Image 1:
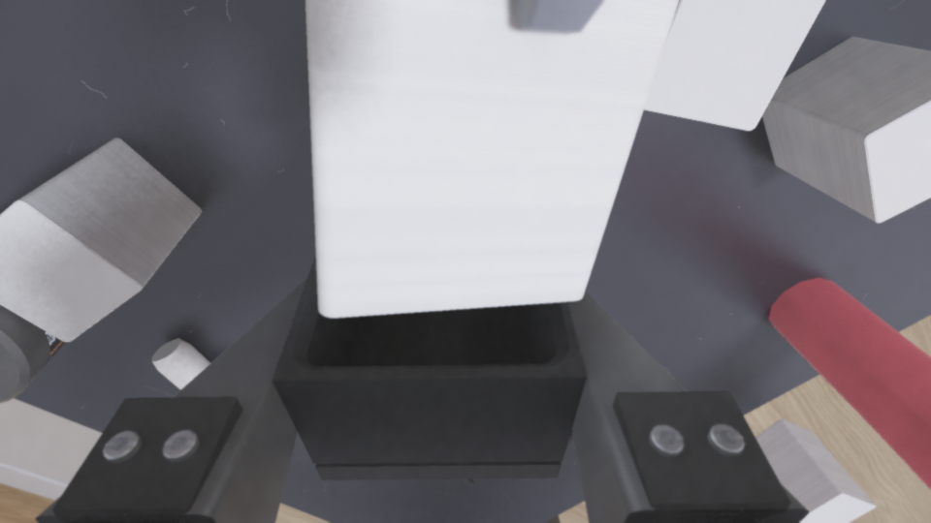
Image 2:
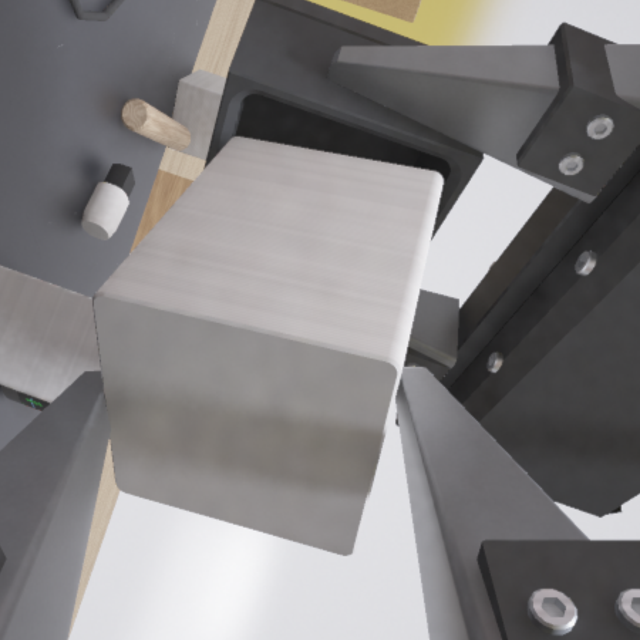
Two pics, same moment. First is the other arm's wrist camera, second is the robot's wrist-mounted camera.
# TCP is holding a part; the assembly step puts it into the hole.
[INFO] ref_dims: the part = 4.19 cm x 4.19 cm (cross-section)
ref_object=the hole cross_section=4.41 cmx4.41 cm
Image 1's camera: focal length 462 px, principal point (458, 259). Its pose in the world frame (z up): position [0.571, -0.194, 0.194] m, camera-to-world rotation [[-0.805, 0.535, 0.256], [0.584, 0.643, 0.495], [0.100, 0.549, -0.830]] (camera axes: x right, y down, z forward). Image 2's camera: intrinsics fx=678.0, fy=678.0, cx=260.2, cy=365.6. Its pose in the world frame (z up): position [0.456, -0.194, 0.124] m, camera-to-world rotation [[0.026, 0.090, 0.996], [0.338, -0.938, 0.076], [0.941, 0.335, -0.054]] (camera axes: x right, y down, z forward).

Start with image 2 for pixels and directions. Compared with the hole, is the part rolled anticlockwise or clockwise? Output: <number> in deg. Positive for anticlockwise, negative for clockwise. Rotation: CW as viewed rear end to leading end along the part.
15
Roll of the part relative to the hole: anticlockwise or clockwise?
Anticlockwise
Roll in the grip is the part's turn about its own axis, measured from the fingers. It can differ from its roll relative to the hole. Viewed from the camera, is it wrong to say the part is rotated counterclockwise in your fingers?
Yes
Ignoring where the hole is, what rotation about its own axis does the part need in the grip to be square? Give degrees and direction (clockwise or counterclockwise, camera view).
6° counterclockwise
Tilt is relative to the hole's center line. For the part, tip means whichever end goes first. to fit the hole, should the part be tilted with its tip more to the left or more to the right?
left
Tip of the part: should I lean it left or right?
Left.
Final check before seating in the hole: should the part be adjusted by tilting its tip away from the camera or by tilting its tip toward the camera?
It should be adjusted by tilting its tip 10° toward the camera.
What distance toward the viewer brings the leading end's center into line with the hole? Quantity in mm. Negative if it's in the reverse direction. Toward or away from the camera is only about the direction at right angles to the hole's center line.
0.1
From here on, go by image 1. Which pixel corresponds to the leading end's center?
(433, 241)
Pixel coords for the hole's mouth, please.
(434, 269)
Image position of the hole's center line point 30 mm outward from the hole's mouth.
(425, 133)
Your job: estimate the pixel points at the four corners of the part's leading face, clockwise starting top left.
(315, 194), (500, 195), (586, 301), (318, 320)
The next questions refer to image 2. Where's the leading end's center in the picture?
(321, 248)
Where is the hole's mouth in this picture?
(314, 217)
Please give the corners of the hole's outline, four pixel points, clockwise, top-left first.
(242, 94), (456, 169), (369, 312), (197, 257)
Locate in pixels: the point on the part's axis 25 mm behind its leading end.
(290, 315)
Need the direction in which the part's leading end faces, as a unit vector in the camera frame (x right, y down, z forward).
[0.29, -0.61, 0.74]
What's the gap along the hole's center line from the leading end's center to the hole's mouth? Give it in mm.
9.6 mm
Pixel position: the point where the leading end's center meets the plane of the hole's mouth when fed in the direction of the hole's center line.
(325, 219)
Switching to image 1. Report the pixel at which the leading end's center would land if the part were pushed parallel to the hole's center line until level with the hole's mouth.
(436, 278)
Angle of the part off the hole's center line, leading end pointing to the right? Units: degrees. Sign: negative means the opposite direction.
-9
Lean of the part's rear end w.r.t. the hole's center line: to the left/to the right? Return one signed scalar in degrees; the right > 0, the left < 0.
9
